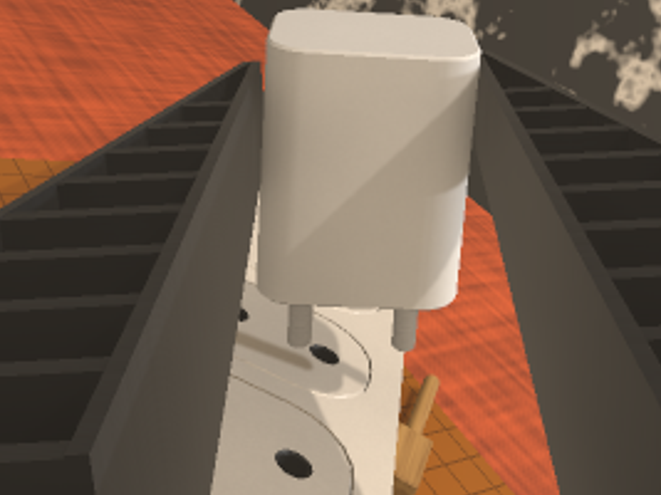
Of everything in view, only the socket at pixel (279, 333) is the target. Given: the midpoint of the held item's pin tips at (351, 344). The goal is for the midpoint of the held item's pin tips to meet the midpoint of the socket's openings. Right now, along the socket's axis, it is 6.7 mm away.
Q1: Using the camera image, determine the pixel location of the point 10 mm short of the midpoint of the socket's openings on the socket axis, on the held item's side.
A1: (301, 286)
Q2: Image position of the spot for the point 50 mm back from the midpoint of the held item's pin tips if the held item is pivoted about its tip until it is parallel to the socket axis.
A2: (468, 99)
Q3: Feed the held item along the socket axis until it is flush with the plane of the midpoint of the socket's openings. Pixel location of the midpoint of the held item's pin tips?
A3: (335, 376)
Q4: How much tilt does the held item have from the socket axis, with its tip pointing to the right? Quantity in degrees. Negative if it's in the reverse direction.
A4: +19
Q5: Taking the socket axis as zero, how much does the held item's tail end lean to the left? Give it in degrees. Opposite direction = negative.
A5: +19
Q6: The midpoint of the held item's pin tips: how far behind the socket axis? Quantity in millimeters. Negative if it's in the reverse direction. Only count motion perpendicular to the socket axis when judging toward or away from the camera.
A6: -5.3
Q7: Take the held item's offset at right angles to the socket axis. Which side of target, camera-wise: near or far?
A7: Near.
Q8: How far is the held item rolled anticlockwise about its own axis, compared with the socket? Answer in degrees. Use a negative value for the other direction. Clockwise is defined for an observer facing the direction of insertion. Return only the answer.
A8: +8
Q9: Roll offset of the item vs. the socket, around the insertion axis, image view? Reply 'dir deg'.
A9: ccw 8
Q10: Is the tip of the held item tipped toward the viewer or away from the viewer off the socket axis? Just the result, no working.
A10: away
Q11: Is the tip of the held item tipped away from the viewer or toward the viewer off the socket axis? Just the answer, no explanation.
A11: away
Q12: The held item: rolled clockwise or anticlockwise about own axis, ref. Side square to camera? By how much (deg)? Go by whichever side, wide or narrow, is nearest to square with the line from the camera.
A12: anticlockwise, 2 degrees
